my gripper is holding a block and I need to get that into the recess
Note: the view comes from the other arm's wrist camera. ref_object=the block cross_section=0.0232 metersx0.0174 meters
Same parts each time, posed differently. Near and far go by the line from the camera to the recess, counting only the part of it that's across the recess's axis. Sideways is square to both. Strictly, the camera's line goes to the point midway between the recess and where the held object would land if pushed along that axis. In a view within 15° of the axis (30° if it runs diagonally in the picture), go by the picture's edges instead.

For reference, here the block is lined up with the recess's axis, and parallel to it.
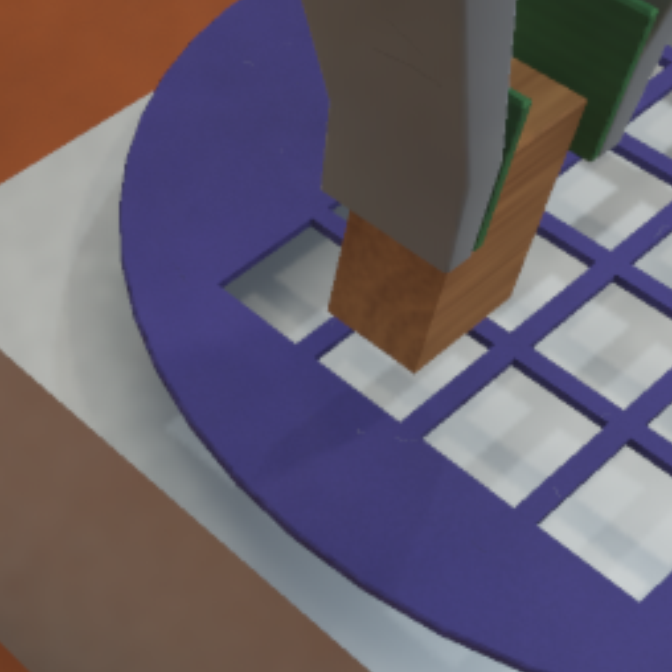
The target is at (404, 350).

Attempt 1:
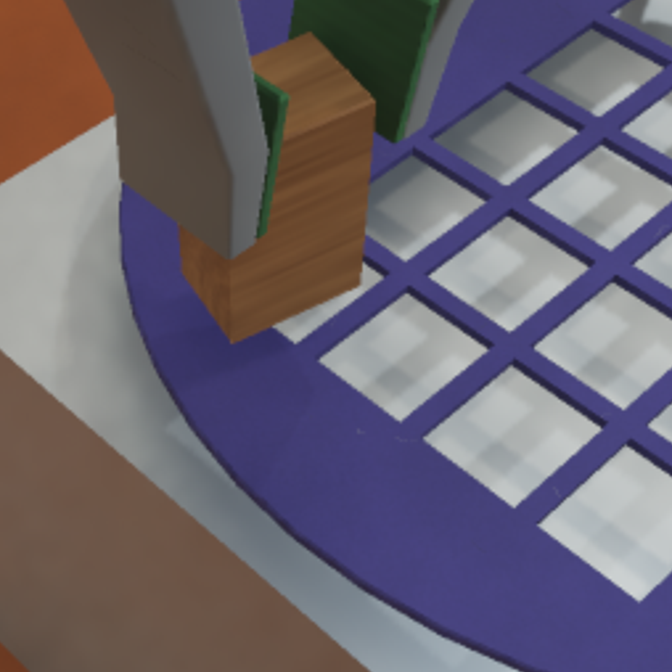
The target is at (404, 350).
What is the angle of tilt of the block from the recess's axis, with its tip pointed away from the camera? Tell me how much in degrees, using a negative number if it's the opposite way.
4

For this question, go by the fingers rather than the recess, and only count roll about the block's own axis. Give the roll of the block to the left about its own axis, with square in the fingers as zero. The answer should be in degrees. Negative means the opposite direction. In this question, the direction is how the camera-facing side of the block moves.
18

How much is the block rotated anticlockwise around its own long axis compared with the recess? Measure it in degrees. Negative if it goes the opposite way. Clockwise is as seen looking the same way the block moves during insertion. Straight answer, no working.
-17

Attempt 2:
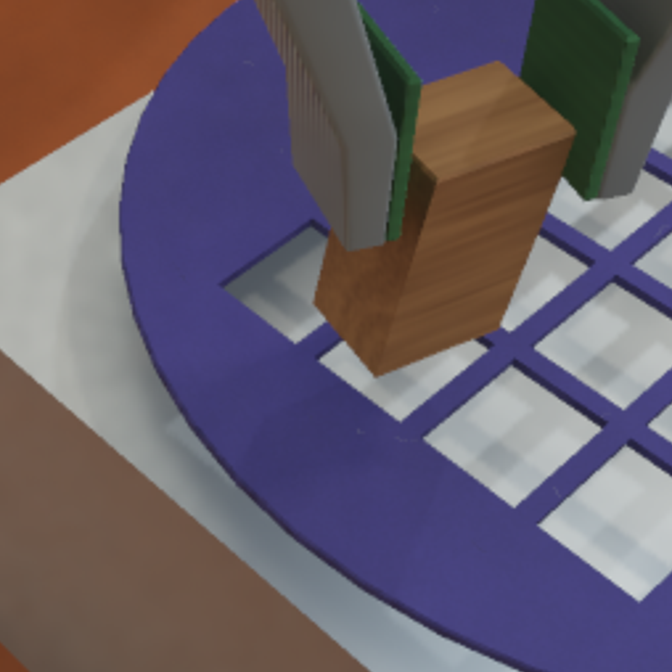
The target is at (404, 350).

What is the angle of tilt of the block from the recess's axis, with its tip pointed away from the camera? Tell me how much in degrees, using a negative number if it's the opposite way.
-2

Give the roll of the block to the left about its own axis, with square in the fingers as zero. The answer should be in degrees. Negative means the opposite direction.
-13

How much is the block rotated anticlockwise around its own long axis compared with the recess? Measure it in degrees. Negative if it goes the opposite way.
-15
